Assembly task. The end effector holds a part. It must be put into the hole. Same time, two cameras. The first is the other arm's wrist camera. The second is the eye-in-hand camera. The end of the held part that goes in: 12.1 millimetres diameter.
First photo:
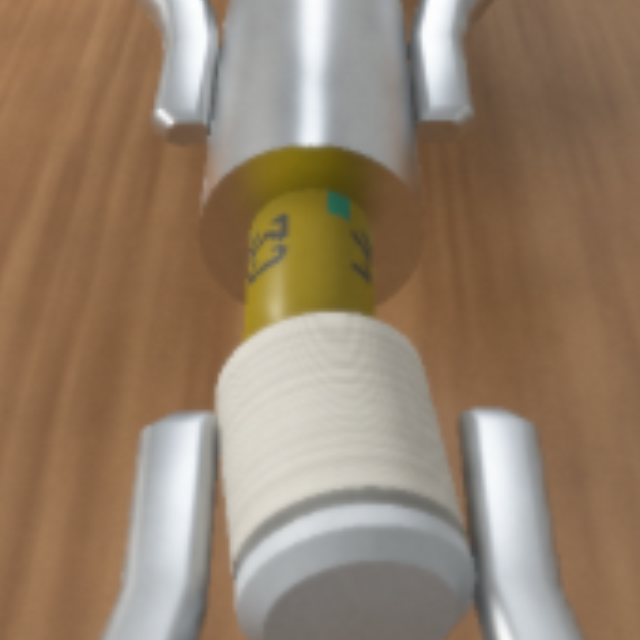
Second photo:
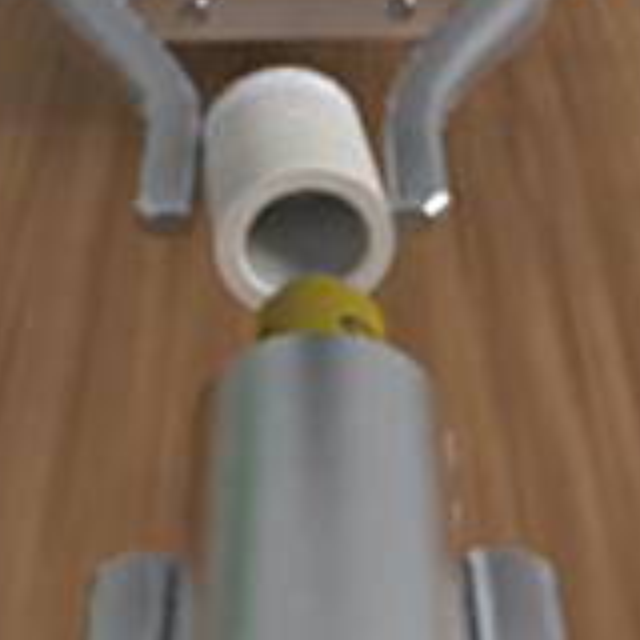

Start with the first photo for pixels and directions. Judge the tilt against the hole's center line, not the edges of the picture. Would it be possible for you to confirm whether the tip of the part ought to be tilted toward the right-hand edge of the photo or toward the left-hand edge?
It ought to be tilted toward the right-hand edge.

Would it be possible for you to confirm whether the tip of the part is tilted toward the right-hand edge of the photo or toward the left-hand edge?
It is tilted toward the left-hand edge.

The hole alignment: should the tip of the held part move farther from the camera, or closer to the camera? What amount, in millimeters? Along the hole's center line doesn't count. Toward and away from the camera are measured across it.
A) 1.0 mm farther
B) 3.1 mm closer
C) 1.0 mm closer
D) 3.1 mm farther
B

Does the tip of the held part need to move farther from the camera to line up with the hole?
no
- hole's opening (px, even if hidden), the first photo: (321, 392)
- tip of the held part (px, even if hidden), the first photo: (309, 359)
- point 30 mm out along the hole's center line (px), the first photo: (285, 186)
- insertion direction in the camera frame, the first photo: [0.13, 0.68, -0.72]
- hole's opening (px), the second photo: (305, 246)
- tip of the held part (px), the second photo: (317, 316)
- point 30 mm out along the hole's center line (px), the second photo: (350, 443)
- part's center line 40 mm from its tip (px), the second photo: (321, 629)
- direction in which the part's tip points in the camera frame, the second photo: [-0.01, -0.69, 0.72]
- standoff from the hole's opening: 7.6 mm
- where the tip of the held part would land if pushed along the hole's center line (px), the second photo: (308, 272)
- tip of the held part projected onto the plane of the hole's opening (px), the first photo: (319, 419)
